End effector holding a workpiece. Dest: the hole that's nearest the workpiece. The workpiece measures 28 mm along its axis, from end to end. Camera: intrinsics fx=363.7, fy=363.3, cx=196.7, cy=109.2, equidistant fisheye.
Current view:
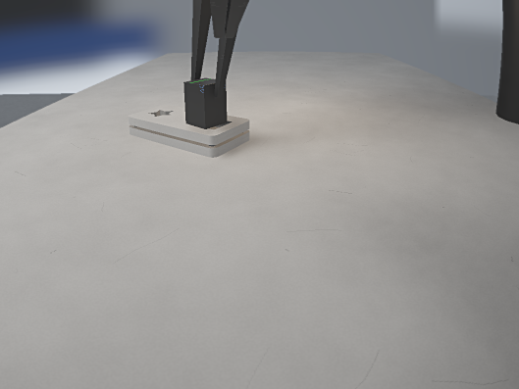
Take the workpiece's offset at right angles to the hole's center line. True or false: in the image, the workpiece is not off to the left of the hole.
False
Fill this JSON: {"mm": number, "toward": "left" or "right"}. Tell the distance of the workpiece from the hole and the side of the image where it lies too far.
{"mm": 3.4, "toward": "left"}
